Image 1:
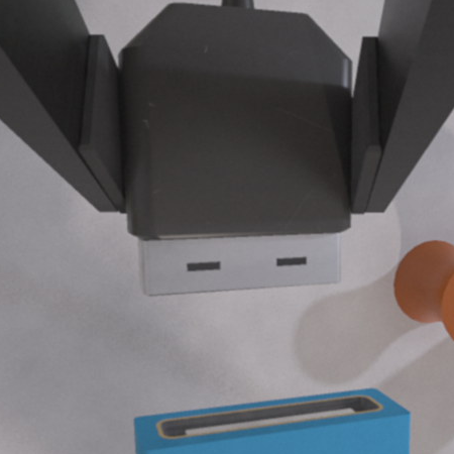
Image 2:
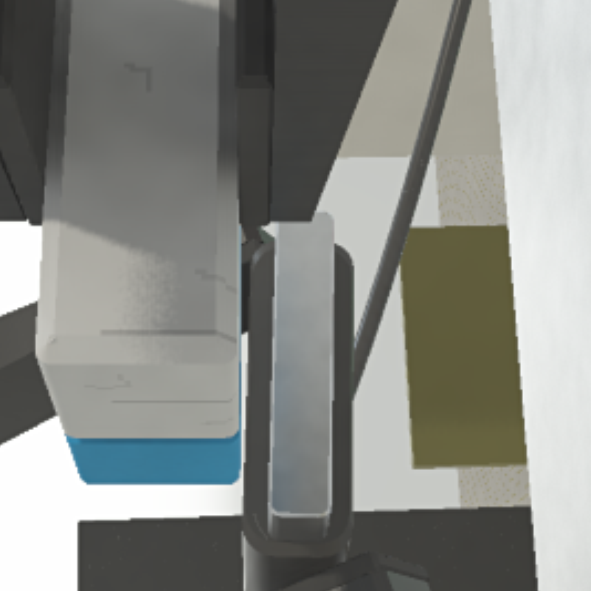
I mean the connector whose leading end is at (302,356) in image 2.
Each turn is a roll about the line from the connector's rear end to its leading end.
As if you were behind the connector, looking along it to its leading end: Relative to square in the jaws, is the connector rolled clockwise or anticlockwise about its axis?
anticlockwise
